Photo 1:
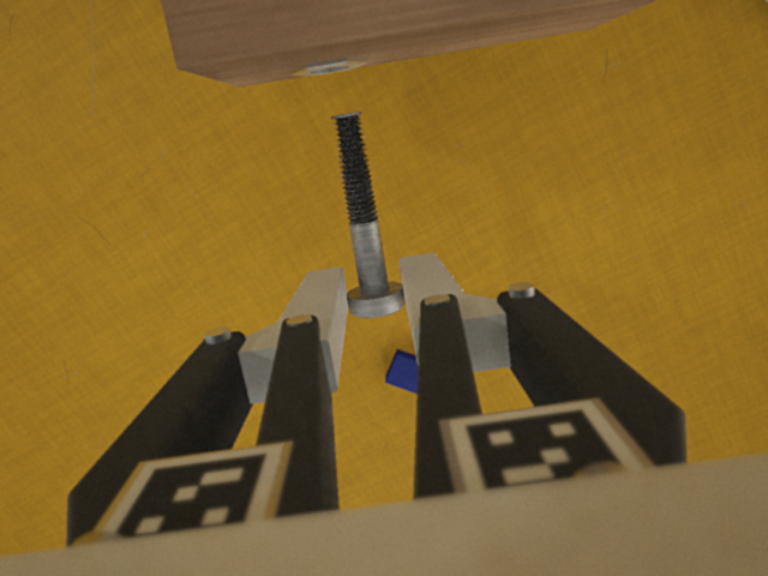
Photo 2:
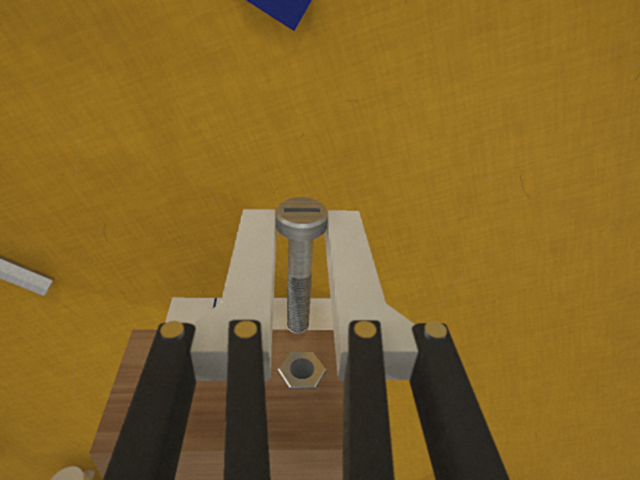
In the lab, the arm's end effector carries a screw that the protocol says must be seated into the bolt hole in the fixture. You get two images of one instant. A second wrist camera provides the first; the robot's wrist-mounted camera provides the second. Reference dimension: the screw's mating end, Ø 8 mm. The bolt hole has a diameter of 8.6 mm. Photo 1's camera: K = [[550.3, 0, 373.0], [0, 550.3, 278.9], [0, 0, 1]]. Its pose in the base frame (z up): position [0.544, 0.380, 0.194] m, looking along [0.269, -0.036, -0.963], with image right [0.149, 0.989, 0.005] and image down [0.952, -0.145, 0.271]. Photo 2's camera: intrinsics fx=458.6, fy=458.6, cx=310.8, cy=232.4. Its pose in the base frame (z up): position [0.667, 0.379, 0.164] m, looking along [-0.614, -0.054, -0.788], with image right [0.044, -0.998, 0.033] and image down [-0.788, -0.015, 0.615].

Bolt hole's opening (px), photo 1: [329, 70]
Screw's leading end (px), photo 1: [346, 114]
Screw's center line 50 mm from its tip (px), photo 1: [377, 308]
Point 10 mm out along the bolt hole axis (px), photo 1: [337, 117]
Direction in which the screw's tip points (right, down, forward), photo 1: [-0.15, -0.95, -0.27]
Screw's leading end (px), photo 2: [297, 325]
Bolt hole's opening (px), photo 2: [302, 368]
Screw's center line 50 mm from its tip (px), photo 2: [301, 210]
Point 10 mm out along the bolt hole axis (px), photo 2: [302, 350]
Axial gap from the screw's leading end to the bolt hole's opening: 9.2 mm
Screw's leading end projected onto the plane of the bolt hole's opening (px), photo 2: [297, 342]
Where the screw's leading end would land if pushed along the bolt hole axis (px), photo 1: [339, 73]
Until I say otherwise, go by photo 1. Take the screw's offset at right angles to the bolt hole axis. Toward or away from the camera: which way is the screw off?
Away from the camera
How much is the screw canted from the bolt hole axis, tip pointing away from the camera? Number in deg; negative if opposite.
0
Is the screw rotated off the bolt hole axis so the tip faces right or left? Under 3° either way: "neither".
neither
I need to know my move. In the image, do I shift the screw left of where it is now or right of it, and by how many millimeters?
Left of it, 2.1 mm
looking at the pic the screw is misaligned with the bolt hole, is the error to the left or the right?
to the right
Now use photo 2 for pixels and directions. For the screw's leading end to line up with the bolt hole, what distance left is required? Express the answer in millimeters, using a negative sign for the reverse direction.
-2.1
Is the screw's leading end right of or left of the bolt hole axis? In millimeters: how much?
Left, 2.1 mm
